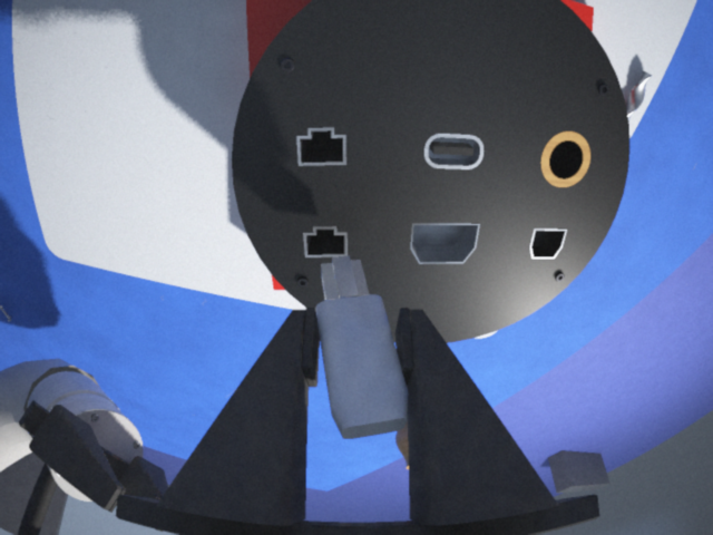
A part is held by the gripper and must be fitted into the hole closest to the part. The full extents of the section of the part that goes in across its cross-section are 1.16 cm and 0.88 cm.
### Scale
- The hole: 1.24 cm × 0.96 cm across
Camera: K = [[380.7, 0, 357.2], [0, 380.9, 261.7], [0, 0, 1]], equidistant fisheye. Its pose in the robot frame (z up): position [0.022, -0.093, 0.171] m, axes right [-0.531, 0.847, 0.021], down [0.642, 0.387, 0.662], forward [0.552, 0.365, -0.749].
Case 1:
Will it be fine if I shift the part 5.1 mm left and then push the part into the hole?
No. Swing the part's tail end 10° left and 14° toward the camera, pivoting on its leading end. Then make that move, and push it straight in.
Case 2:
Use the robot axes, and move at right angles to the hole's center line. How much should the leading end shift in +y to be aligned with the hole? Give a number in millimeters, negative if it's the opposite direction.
-4.6
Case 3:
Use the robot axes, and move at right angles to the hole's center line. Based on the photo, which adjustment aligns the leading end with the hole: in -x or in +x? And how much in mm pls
+x, 2.1 mm
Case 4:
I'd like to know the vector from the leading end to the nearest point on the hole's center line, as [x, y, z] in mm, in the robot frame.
[2.1, -4.6, -0.1]
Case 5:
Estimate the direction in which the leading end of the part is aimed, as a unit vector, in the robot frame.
[0.00, -0.18, -0.98]
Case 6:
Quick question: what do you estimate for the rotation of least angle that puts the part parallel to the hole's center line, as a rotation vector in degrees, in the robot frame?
[15, -7, 1]
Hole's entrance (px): [325, 245]
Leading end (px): [340, 268]
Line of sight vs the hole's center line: 30°
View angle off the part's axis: 48°
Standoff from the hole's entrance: 13.1 mm
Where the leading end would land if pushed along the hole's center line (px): [341, 246]
